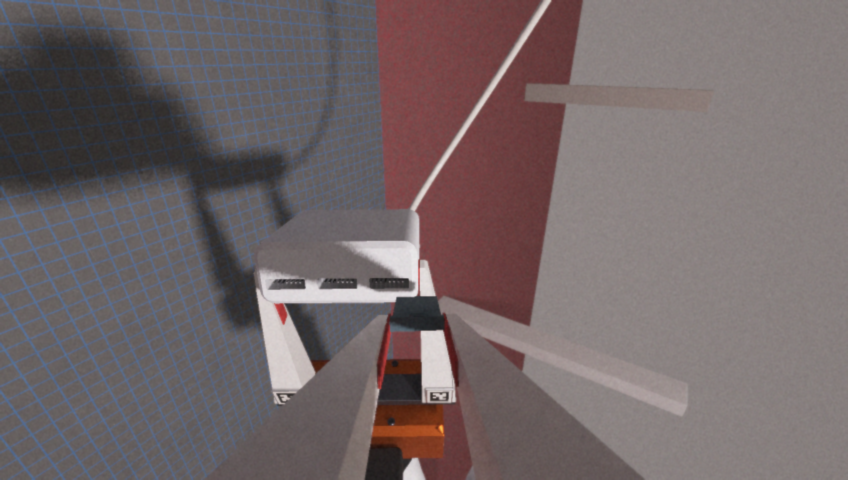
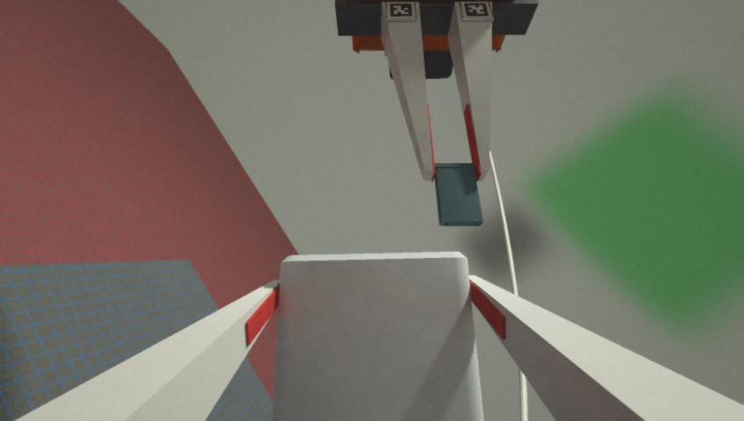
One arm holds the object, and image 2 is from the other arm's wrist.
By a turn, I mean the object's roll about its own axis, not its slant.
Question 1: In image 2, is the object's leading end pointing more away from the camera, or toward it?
Toward

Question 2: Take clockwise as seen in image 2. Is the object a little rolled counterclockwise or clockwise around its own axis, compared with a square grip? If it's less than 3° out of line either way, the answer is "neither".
neither
